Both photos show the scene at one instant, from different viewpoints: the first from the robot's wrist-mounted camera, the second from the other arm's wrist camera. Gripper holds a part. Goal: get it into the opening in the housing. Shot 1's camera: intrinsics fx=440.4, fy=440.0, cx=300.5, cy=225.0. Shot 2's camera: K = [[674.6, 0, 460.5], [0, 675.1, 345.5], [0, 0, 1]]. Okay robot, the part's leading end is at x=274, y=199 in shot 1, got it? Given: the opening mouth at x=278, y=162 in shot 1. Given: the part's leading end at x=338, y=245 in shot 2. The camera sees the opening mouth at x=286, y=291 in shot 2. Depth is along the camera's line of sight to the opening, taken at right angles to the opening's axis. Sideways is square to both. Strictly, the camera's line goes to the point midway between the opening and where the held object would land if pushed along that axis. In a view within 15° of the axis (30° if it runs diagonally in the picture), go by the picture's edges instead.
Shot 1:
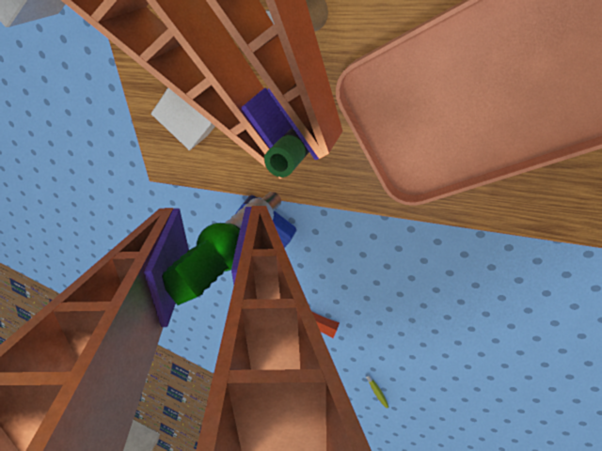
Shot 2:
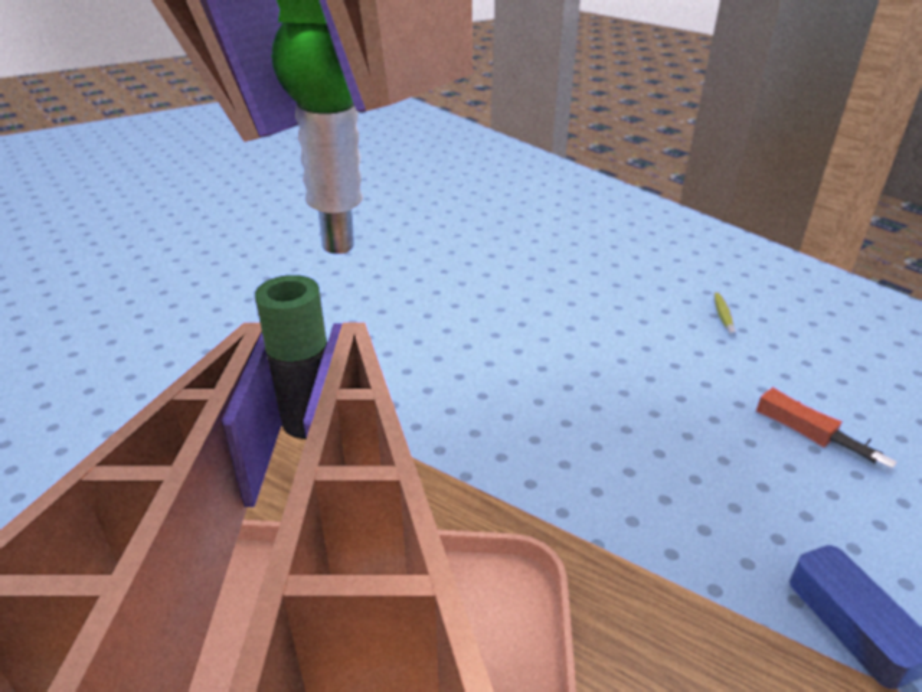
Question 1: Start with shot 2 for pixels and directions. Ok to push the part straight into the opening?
No. Swing the part's tail end 5 degrees away from the camera, pivoting on its tip. Shift the part 7.5 mm left and 5.8 mm towards the camera. Then guide it straight in.
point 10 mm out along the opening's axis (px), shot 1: x=262, y=180
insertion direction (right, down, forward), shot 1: [0.36, -0.53, 0.77]
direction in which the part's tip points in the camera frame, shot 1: [0.43, -0.48, 0.77]
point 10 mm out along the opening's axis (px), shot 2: x=274, y=221
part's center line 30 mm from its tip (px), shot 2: x=318, y=10
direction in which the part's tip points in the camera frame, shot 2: [-0.05, 0.75, 0.66]
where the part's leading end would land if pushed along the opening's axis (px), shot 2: x=340, y=262
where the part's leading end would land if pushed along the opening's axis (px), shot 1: x=278, y=194
